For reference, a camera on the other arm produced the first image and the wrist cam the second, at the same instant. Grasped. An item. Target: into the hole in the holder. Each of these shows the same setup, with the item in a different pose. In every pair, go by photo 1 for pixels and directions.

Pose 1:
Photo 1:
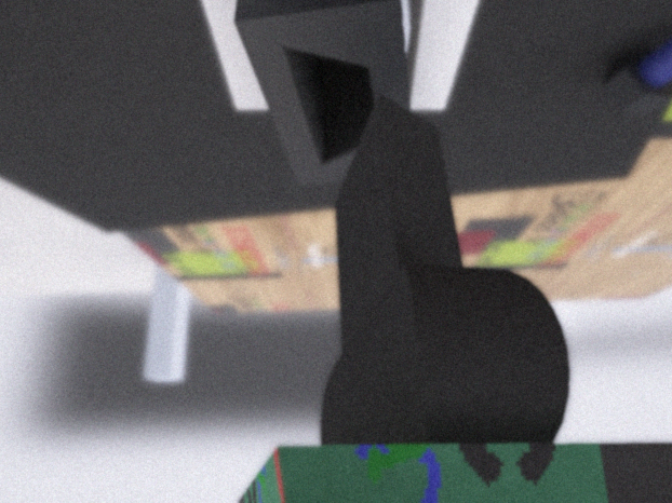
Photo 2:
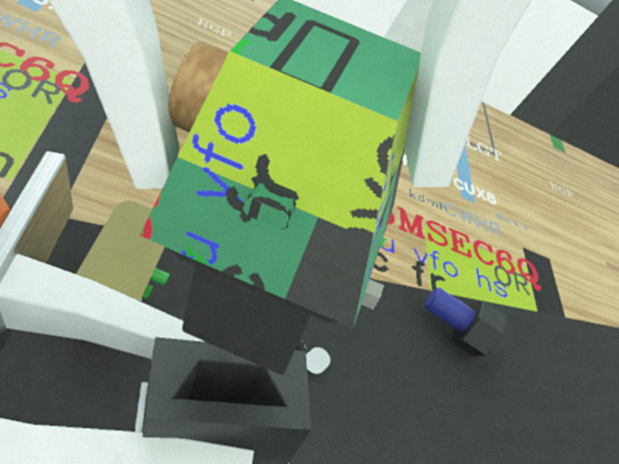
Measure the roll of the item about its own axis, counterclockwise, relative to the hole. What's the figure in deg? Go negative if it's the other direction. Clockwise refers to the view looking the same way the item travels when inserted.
-22
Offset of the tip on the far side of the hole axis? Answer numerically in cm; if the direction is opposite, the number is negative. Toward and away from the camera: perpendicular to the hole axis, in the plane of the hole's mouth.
-0.1
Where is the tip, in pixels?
(386, 155)
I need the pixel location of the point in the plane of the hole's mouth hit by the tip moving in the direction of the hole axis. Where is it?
(382, 105)
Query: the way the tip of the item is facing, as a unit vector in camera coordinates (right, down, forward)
[-0.05, -0.83, 0.56]

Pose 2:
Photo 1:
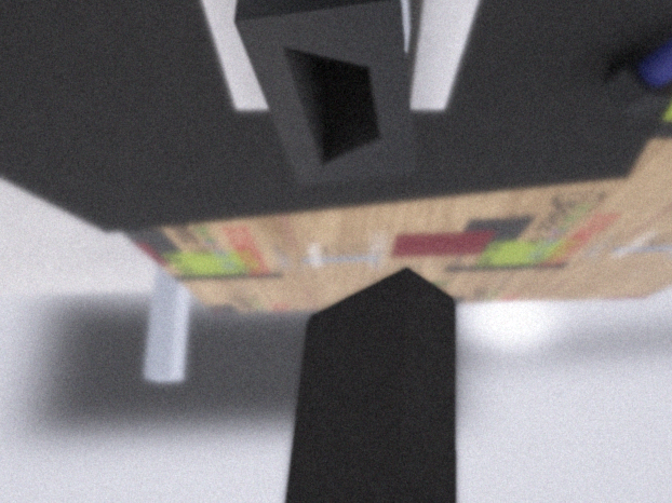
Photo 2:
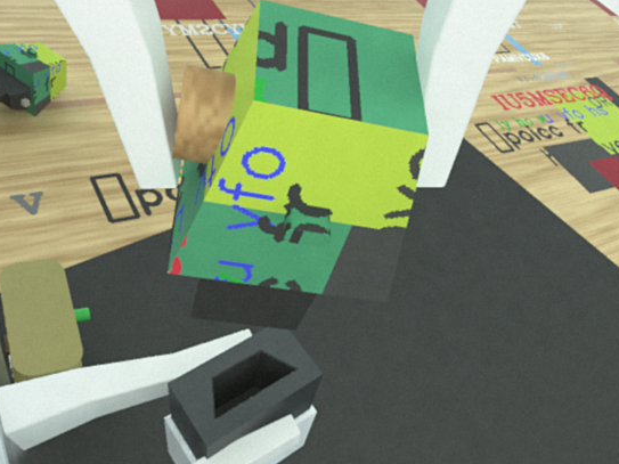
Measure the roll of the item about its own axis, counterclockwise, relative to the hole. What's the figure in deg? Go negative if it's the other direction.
-35
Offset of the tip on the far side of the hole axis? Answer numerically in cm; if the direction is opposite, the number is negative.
0.0
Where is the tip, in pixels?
(385, 302)
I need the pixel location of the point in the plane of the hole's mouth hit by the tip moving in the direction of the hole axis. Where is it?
(373, 107)
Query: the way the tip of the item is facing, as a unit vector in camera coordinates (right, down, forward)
[0.09, -0.87, 0.48]

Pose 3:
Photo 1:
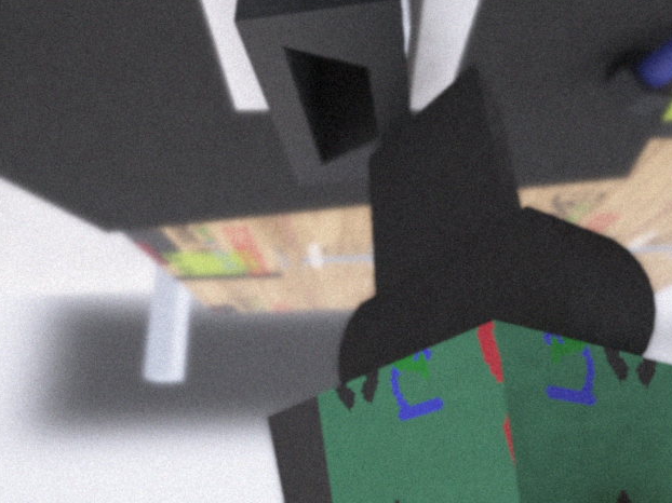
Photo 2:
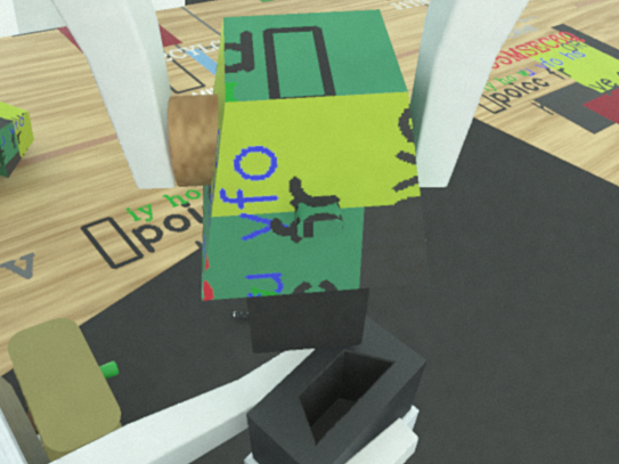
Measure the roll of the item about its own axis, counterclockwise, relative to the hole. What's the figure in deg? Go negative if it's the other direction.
-41
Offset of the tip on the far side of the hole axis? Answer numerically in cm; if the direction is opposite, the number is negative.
0.4
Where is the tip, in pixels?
(440, 123)
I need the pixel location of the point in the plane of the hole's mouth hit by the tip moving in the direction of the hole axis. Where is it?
(439, 118)
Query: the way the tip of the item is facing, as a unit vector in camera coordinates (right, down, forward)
[-0.01, -0.83, 0.56]

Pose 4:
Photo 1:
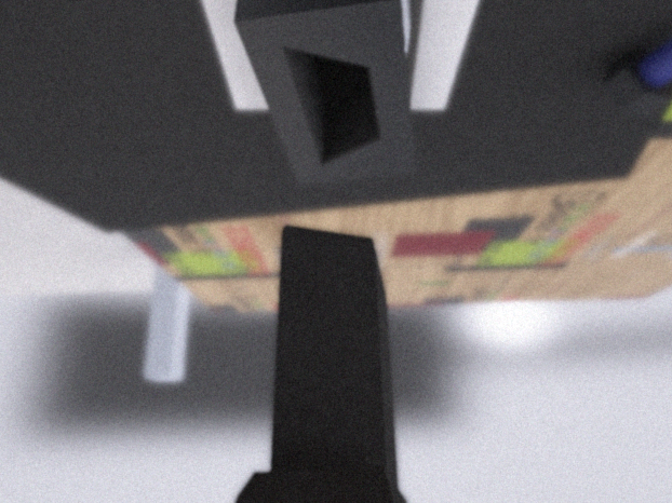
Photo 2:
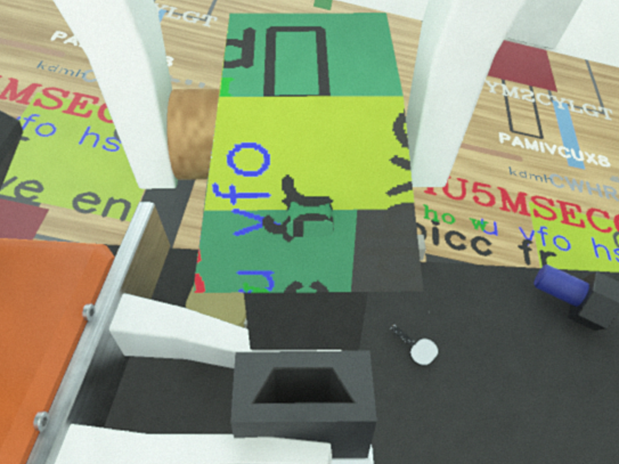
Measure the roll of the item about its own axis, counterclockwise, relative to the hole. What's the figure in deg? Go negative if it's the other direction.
0
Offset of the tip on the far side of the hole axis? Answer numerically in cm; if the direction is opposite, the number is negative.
0.0
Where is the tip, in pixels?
(343, 267)
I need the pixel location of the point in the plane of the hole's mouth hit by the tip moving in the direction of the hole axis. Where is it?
(340, 110)
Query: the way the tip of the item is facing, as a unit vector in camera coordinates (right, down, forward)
[-0.01, -0.83, 0.56]

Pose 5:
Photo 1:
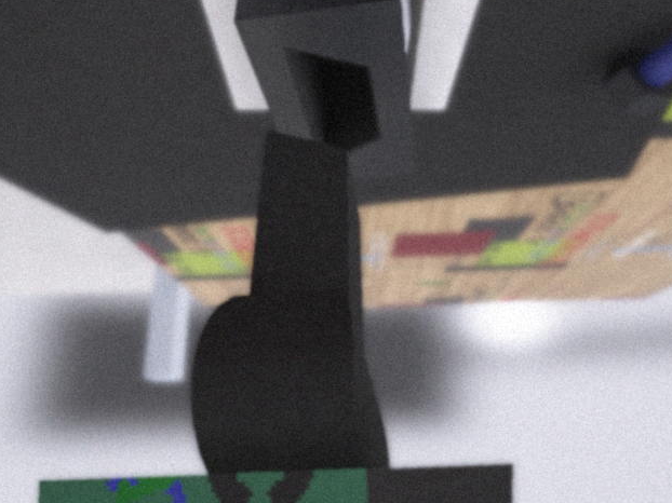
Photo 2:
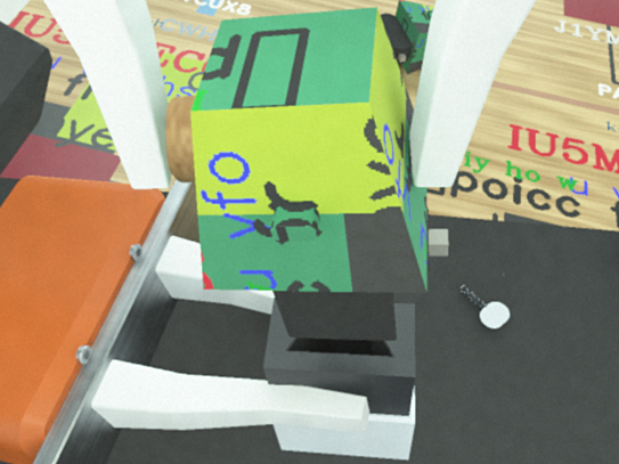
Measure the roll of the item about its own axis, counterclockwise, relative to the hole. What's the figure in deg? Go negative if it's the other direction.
-1
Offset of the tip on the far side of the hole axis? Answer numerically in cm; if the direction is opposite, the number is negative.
0.2
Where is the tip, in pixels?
(320, 185)
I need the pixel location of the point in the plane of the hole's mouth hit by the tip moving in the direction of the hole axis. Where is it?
(321, 118)
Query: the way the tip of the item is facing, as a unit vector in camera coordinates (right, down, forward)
[0.00, -0.79, 0.62]
